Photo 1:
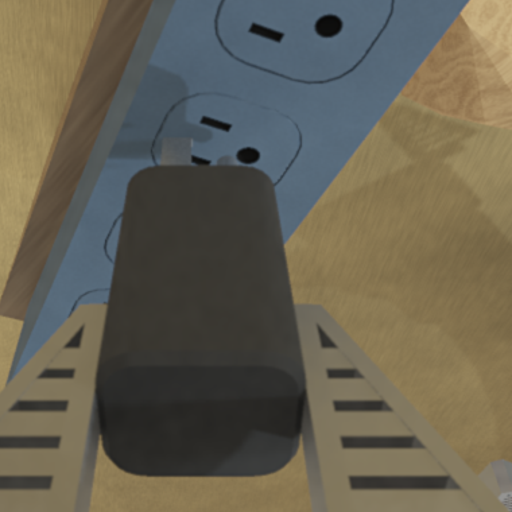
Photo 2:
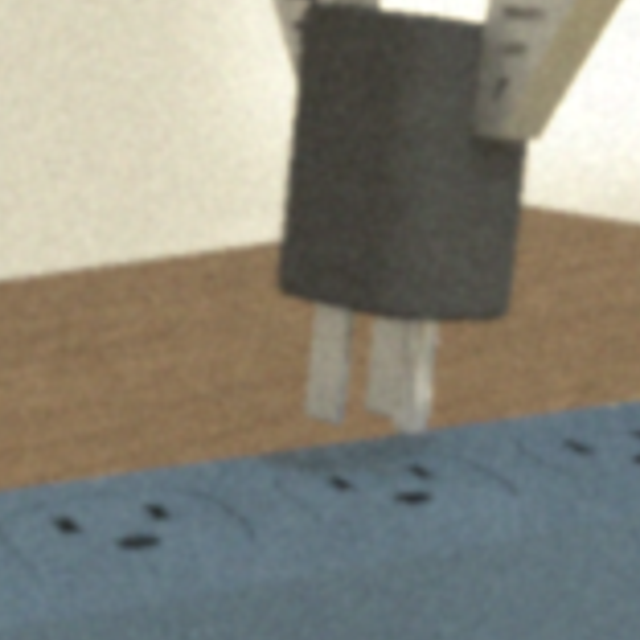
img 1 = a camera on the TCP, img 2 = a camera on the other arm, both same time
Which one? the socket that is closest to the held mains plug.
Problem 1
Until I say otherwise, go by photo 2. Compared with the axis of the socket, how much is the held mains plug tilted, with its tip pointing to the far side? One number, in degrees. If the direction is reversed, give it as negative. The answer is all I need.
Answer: -5

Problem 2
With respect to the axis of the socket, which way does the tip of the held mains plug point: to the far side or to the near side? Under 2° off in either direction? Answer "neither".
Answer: near side

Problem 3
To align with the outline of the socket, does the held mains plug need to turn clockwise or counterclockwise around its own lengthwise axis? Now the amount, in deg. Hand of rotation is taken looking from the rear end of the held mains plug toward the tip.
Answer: clockwise, 22°

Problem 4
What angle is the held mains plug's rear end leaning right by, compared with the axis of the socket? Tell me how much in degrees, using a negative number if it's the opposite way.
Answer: 7

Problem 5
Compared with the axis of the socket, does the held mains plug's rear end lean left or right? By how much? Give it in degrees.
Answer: right, 7°

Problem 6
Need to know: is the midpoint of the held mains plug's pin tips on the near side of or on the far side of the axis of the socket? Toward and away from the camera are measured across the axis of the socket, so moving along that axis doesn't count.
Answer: far side

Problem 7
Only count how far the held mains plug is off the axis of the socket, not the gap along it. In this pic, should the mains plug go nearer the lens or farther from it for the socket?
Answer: Nearer
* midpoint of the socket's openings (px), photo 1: (225, 148)
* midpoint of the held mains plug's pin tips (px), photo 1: (200, 162)
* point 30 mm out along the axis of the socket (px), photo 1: (226, 255)
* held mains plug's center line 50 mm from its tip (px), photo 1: (200, 364)
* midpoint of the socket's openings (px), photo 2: (395, 486)
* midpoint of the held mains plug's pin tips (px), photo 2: (379, 424)
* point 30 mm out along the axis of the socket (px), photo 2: (392, 282)
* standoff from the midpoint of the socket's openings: 7.7 mm
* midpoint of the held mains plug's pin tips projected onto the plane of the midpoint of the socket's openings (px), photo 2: (380, 474)
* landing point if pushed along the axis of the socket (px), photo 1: (201, 139)
